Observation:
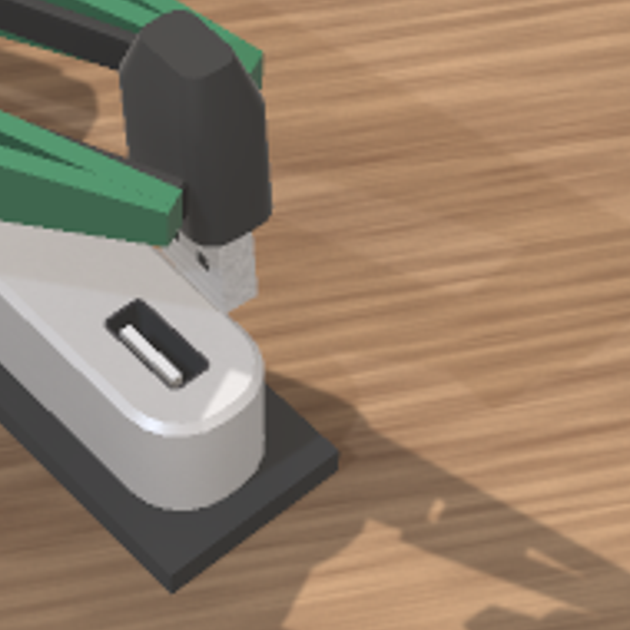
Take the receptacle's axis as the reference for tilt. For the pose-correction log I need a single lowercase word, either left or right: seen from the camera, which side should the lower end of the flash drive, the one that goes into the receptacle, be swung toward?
left
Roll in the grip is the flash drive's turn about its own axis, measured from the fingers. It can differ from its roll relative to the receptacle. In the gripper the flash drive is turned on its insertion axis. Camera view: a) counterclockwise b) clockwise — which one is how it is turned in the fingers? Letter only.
b
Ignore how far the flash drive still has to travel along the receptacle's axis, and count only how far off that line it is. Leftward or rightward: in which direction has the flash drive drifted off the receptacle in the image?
Rightward
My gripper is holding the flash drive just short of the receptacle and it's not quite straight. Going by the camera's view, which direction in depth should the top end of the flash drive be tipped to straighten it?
Toward the camera
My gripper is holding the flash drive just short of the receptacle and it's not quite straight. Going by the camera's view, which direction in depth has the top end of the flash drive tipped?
Away from the camera
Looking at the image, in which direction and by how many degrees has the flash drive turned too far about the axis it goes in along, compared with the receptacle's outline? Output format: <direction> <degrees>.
clockwise 4
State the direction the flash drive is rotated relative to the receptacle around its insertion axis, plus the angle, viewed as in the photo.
clockwise, 4°
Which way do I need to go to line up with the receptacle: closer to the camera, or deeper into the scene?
Deeper into the scene.
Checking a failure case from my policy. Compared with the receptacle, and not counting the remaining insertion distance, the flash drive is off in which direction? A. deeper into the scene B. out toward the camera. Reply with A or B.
B
